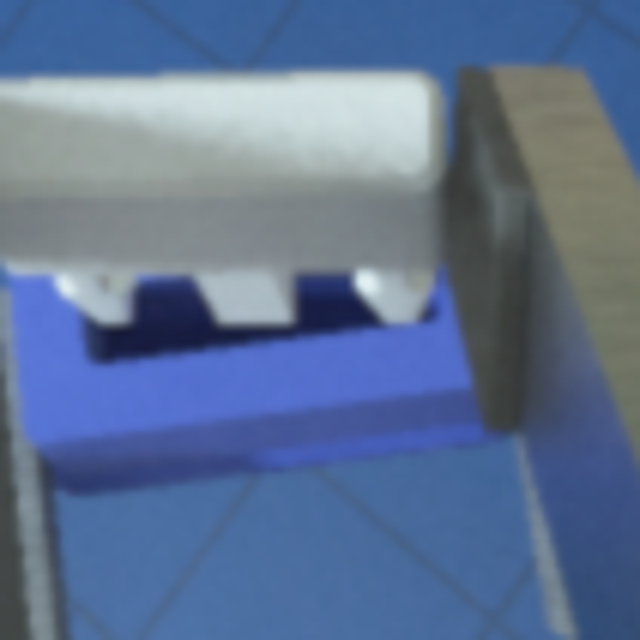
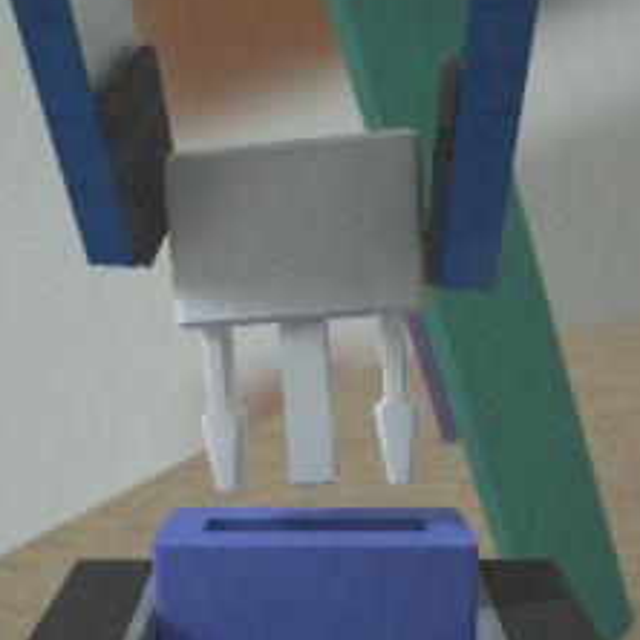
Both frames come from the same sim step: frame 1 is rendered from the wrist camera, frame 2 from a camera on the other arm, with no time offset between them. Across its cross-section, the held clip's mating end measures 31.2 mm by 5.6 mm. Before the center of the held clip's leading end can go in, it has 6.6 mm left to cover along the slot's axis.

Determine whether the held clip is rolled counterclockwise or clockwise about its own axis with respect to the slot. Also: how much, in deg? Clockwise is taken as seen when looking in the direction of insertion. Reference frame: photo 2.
8° clockwise
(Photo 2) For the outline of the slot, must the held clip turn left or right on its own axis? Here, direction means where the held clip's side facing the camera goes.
Right
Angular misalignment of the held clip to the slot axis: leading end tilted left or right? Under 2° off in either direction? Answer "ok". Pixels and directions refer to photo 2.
Right
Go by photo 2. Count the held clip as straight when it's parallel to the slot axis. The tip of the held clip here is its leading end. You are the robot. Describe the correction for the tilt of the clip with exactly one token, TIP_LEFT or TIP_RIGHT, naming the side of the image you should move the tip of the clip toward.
TIP_LEFT
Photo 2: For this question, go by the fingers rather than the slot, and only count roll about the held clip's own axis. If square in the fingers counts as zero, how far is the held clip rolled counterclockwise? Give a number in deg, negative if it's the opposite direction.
0
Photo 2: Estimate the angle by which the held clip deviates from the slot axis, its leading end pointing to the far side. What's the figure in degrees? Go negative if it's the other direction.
-2
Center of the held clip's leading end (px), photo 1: (257, 291)
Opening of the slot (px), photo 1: (260, 304)
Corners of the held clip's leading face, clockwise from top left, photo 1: (100, 261), (418, 258), (420, 322), (98, 323)
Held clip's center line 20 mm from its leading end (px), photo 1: (229, 232)
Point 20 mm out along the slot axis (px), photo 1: (252, 256)
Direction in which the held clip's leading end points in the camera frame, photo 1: [0.16, 0.42, 0.89]
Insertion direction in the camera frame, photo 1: [0.09, 0.40, 0.91]
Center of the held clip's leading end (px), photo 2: (315, 482)
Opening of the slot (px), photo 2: (315, 525)
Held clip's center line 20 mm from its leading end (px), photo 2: (304, 343)
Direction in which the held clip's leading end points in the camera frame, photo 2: [0.07, 0.98, 0.17]
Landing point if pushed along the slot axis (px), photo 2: (315, 525)
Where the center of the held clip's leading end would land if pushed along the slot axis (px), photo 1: (259, 305)
